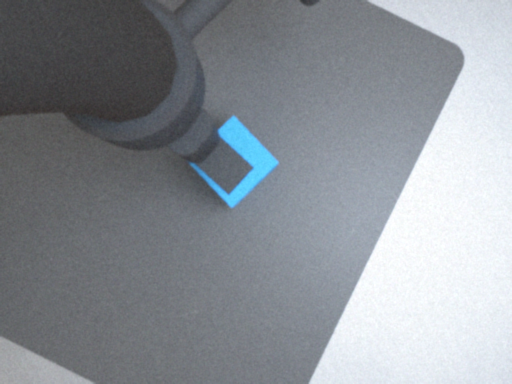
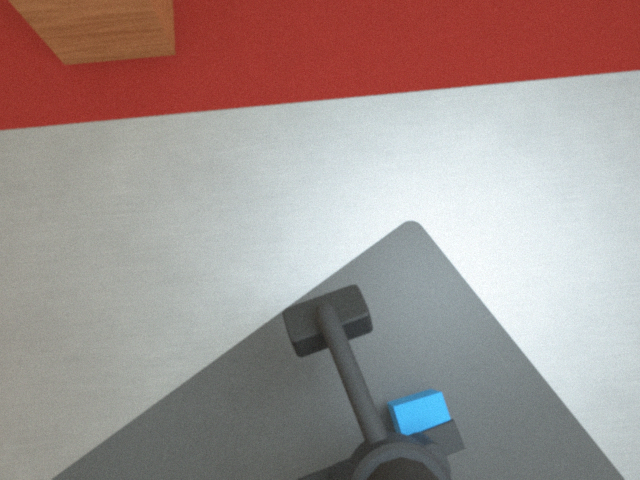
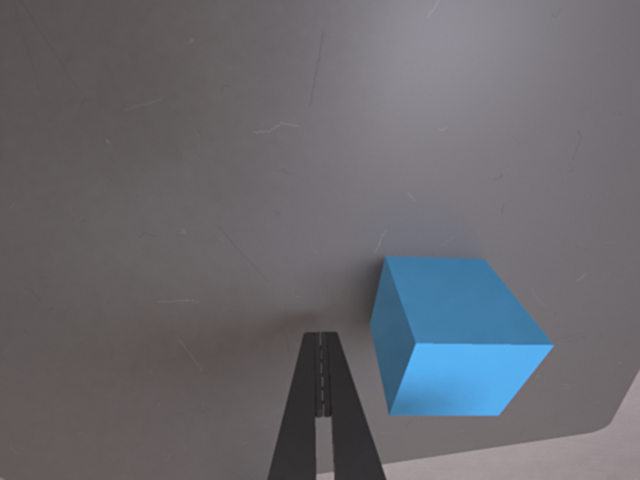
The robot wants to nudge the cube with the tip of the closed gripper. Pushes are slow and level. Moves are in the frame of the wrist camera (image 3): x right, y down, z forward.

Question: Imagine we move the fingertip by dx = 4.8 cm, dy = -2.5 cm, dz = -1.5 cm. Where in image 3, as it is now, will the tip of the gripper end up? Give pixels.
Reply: (455, 278)

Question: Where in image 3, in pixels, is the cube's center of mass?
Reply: (439, 332)

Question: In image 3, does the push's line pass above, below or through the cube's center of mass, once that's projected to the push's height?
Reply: Above it

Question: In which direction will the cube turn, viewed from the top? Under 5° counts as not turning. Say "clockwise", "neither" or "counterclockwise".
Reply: clockwise
